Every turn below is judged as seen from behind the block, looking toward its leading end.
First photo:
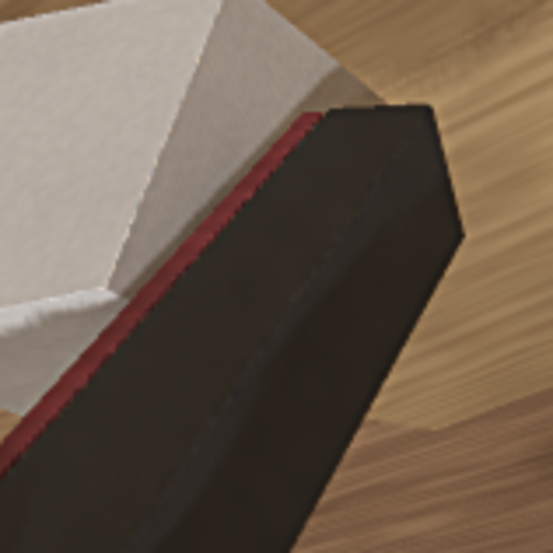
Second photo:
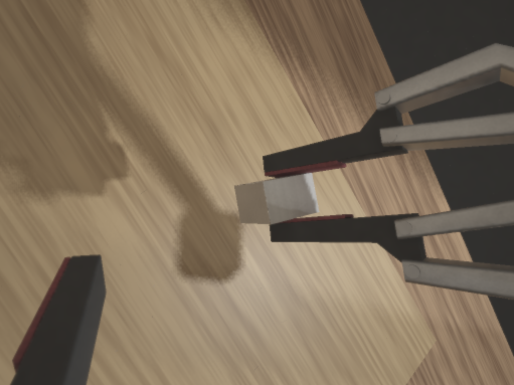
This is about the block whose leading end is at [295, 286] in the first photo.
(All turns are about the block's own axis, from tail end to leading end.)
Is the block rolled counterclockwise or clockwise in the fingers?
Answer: counterclockwise

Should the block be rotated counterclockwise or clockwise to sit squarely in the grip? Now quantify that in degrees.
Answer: clockwise, 4°
